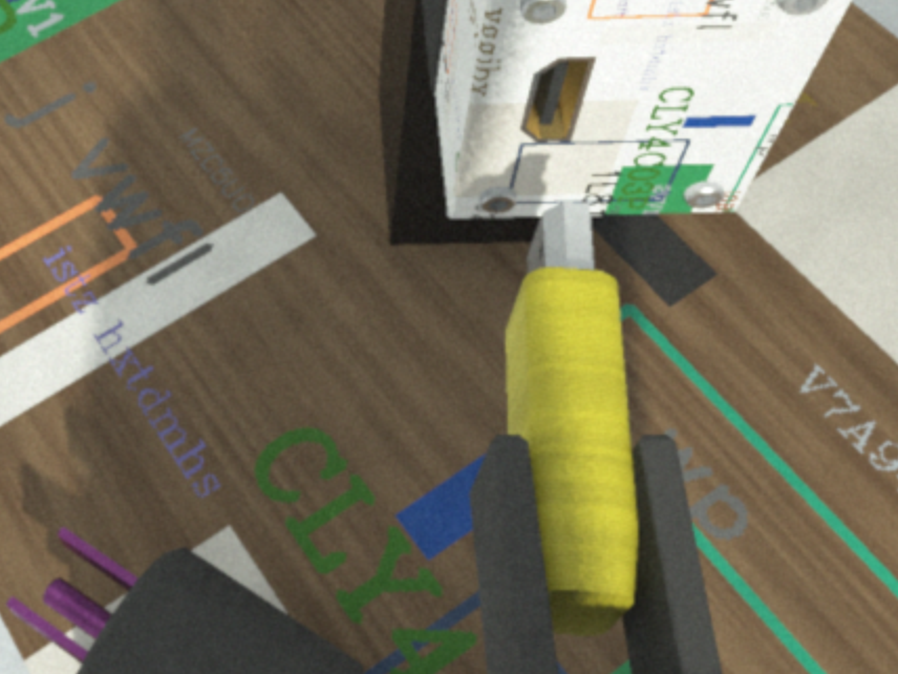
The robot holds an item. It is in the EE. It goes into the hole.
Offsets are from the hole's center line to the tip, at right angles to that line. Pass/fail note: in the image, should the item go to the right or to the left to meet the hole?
To the right
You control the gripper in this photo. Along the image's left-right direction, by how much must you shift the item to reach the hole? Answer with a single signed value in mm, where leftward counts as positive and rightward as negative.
-2.3 mm
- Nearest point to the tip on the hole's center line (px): [570, 191]
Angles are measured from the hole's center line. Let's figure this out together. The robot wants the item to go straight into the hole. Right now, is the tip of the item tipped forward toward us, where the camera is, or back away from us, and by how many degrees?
Back away from us, 2.6 degrees.
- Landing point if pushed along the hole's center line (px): [541, 147]
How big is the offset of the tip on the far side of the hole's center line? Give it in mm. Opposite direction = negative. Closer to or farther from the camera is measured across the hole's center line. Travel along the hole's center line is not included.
8.7
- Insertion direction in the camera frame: [0.01, -0.84, 0.54]
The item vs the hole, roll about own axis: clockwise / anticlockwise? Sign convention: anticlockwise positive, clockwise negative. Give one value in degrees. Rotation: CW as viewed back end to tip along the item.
-1.9
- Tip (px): [554, 234]
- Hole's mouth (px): [554, 101]
